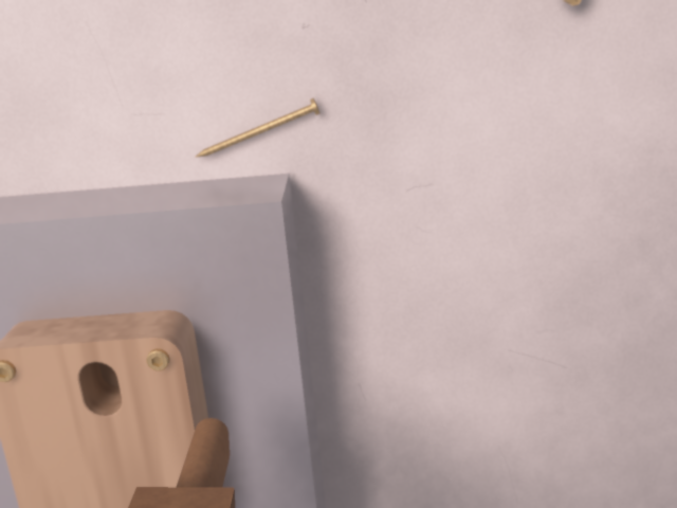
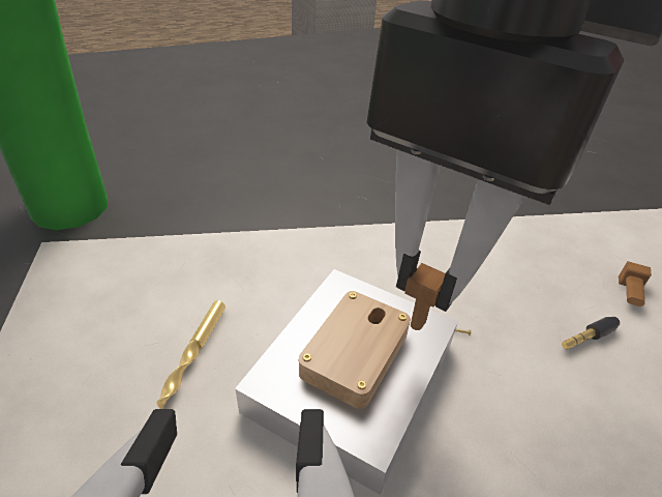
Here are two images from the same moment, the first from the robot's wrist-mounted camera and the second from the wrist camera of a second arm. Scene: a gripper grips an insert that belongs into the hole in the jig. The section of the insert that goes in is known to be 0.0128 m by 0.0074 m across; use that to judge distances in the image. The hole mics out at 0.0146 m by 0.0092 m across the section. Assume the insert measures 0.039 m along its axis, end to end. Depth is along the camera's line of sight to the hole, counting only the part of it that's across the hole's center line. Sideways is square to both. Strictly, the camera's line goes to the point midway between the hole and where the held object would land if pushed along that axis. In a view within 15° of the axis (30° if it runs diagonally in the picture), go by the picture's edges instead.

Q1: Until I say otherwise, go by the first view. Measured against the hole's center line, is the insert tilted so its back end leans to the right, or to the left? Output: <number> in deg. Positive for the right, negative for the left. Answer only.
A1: 0
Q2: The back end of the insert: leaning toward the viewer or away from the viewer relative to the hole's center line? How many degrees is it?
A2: 0 degrees
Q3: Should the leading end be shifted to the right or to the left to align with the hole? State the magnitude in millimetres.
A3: left, 28.2 mm
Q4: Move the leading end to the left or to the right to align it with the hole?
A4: left
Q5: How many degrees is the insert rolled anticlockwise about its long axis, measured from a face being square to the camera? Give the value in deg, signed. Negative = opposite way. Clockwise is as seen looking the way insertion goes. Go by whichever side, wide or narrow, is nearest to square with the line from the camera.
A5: 17
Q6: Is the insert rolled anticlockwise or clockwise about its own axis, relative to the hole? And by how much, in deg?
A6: clockwise, 5 degrees
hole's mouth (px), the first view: (100, 389)
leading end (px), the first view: (212, 443)
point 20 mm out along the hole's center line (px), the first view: (73, 436)
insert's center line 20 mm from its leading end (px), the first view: (196, 501)
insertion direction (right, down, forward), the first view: [0.01, -0.34, 0.94]
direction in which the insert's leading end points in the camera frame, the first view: [0.01, -0.34, 0.94]
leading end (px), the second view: (418, 322)
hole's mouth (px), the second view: (376, 315)
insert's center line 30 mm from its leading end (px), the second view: (426, 288)
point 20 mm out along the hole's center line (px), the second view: (380, 294)
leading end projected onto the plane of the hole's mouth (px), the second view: (414, 340)
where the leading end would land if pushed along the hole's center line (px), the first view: (223, 403)
